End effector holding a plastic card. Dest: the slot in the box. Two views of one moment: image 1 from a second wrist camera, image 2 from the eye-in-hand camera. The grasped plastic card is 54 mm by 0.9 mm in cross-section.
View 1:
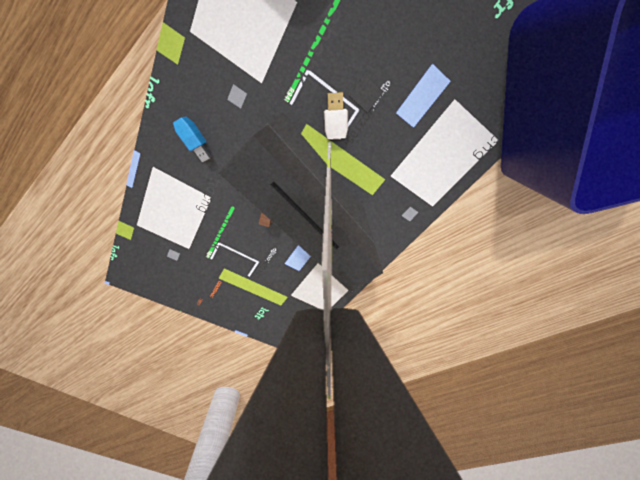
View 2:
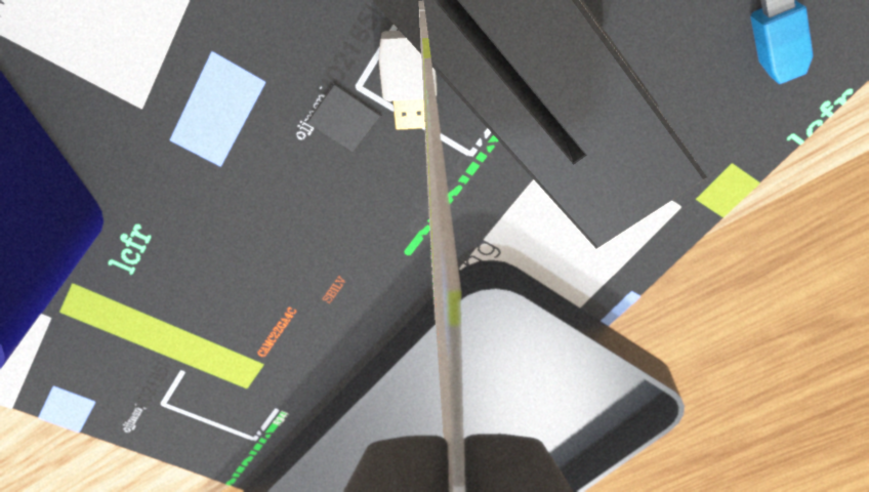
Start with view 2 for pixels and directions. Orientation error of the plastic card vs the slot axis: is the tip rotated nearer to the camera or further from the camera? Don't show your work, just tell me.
Further

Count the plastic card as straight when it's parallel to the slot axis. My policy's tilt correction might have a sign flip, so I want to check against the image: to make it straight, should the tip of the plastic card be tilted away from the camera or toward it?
The tip should be tilted toward the camera.

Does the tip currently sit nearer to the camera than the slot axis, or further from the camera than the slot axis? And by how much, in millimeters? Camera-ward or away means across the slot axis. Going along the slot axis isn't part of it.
14 mm further

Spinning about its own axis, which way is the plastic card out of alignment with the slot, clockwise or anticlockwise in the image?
It's out clockwise.

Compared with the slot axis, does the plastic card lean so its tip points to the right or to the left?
Left
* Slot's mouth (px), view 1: (307, 218)
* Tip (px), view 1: (330, 195)
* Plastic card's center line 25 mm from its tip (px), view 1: (329, 220)
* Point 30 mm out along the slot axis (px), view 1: (304, 248)
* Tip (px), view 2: (427, 144)
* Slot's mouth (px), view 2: (495, 58)
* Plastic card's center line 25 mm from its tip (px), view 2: (432, 206)
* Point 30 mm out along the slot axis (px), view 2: (512, 126)
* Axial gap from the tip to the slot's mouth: 4 mm
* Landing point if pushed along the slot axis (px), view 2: (427, 136)
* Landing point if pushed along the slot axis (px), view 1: (330, 192)

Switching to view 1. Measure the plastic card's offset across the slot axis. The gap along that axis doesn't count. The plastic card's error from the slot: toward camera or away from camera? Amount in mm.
Toward camera, 16 mm.
